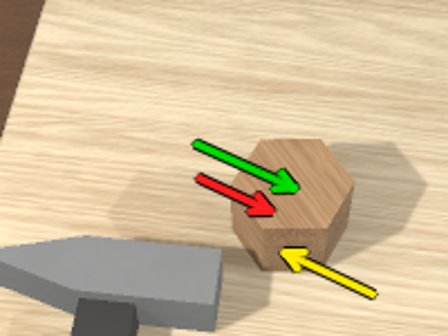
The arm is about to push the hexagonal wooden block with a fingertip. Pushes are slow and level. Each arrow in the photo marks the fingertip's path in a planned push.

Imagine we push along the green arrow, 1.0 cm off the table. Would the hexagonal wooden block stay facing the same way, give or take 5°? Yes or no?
No
